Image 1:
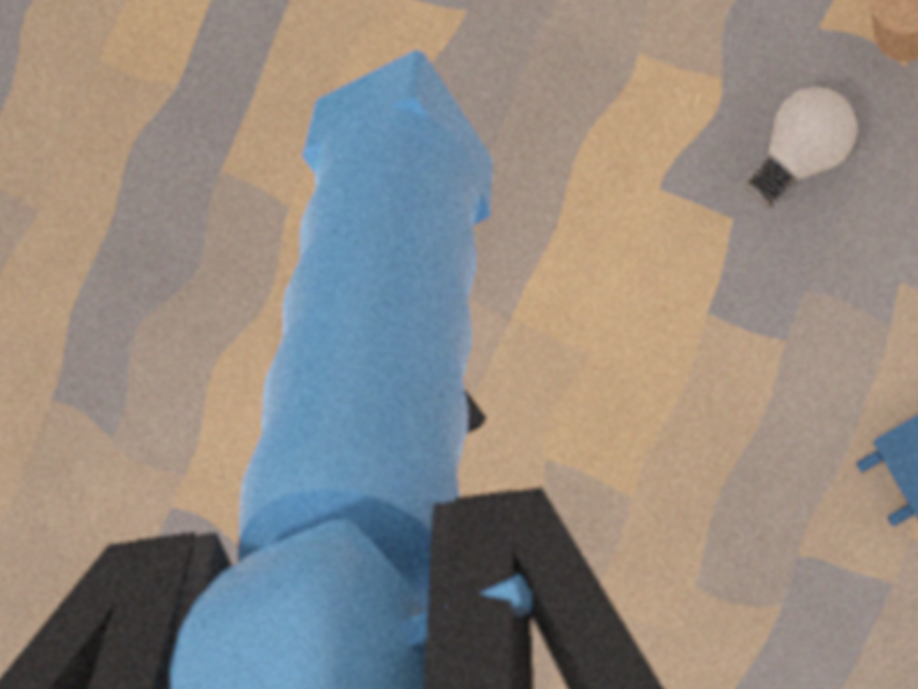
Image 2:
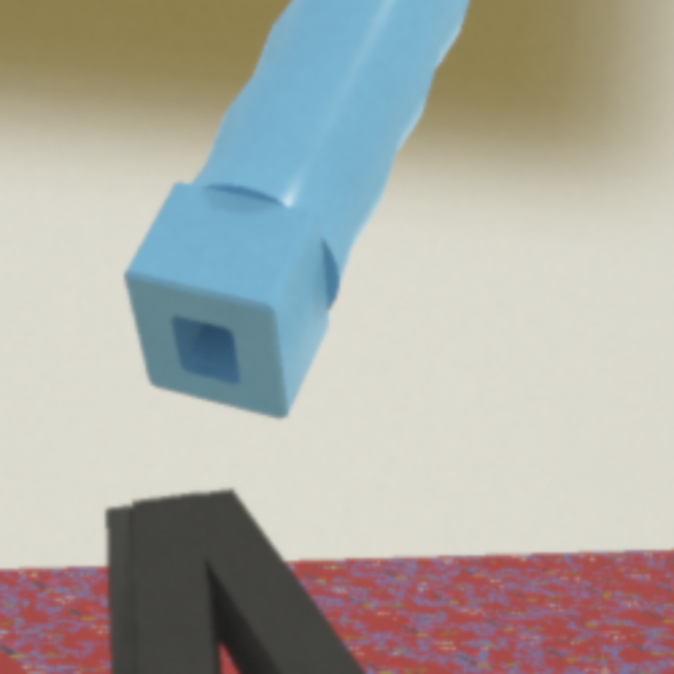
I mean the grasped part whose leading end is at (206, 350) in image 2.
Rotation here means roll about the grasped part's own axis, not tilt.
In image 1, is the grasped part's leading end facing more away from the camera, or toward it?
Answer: away
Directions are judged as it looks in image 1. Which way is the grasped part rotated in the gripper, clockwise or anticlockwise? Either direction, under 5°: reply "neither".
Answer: anticlockwise
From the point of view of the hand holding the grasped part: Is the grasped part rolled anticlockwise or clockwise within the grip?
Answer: anticlockwise
